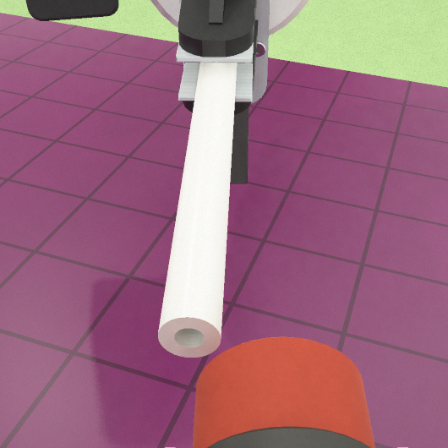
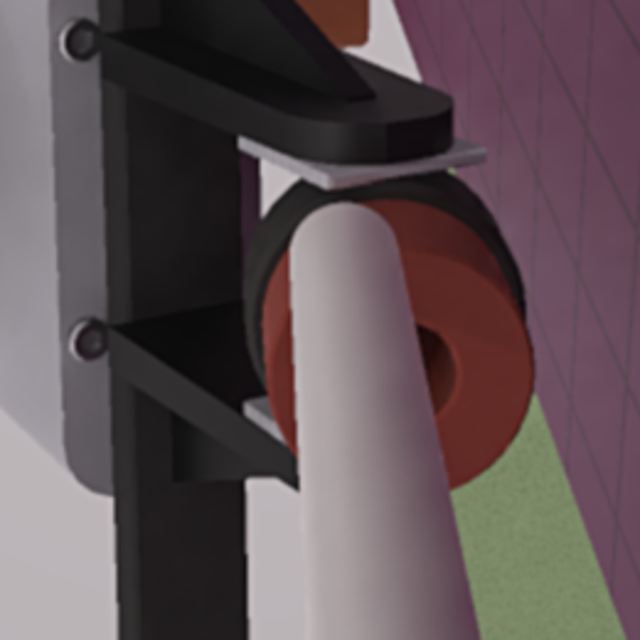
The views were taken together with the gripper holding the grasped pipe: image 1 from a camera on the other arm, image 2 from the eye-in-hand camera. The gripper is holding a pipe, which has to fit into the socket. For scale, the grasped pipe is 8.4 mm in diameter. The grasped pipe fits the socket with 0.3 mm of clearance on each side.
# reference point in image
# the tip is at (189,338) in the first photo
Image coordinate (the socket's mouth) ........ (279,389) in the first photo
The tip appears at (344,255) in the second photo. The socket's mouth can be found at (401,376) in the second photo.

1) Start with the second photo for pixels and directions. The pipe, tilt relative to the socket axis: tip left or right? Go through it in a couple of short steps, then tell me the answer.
Tip at (344,255)
50 mm back along its center line: (387,590)
If it were straight, that would be at (410,564)
The difference has a component of 28.4 px left
At about 19.63 px/mm, that's 28.4 / 19.63 = 1.4 mm
Its tail end leans asin(1.4 / 50) = 2° that way, so its tip points right
=> Right
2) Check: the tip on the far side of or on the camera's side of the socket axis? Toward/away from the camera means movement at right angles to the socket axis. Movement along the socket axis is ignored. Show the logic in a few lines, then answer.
The second photo: tip at (344,255), socket at (401,376)
The first photo: tip at (189,338), socket at (279,389)
Let g be the gap along the axis, d the offset away from the second photo's camera, and s the offset to the right in the second photo
s ≈ -2.2 mm
In the second photo it looks -10.0 mm out along the axis: 0.38 g + 0.92 d + 0.02 s = -10.0
In the first photo it looks 7.1 mm out along the axis: 0.81 g - 0.17 d - 0.56 s = 7.1
Solving: g = 4.6 mm, d = -12.7 mm
=> Camera's side
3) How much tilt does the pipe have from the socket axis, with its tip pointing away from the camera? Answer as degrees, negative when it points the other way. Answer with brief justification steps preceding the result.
Tip at (344,255)
50 mm back along its center line: (387,590)
If it were straight, that would be at (410,564)
The difference has a component of 20.1 px away from the camera
At about 18.32 px/mm, that's 20.1 / 18.32 = 1.1 mm
Its tail end leans asin(1.1 / 50) = 1° that way, so its tip points towards the camera
=> -1
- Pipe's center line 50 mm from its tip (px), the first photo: (211,132)
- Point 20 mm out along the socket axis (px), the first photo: (272,281)
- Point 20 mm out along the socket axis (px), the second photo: (429,484)
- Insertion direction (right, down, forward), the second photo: [-0.04, -0.15, 0.99]
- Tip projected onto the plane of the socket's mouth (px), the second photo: (340,236)
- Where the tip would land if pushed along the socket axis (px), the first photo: (187,366)
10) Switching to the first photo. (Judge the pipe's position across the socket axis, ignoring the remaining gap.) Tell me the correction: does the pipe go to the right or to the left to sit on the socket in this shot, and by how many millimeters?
To the right, 11.9 millimeters
